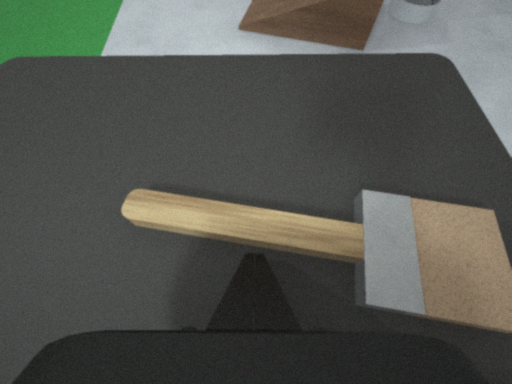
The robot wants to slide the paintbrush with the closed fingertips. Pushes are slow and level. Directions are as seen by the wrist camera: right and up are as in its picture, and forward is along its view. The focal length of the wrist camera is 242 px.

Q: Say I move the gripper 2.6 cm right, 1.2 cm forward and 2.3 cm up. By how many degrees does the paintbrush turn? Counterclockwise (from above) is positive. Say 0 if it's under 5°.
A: -16

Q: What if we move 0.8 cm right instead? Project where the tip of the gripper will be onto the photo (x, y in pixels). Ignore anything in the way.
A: (270, 256)

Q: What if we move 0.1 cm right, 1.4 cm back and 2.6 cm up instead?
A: (255, 206)

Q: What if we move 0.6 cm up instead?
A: (254, 244)
